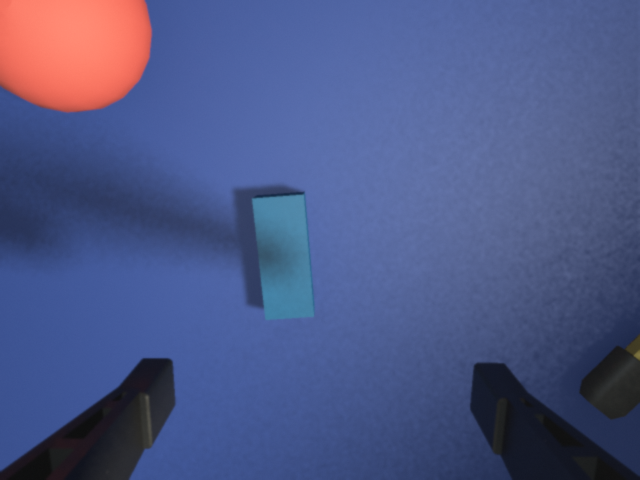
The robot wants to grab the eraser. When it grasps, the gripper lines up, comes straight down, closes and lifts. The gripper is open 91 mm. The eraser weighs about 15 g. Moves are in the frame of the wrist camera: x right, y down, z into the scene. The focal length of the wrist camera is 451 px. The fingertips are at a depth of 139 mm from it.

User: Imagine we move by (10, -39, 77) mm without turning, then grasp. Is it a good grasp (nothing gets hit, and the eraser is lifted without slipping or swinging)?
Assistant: Yes

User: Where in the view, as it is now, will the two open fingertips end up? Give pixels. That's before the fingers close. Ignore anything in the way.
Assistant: (248, 250) and (438, 252)

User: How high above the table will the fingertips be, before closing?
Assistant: 10 mm

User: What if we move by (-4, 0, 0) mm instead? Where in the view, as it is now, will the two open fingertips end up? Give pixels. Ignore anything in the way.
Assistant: (161, 382) and (457, 386)

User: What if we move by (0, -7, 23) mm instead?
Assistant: (195, 344) and (449, 347)

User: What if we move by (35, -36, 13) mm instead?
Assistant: (291, 262) and (562, 265)

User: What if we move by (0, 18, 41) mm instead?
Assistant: (208, 395) and (436, 399)

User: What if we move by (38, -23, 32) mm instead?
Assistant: (302, 294) and (542, 297)
